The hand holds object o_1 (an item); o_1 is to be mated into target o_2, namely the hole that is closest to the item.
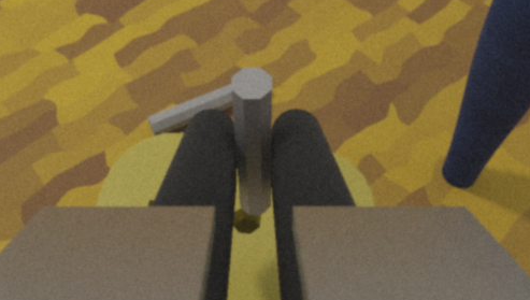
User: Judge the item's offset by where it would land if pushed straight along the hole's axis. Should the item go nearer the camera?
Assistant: No
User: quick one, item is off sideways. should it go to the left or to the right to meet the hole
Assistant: to the left
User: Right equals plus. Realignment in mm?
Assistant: -2.5 mm
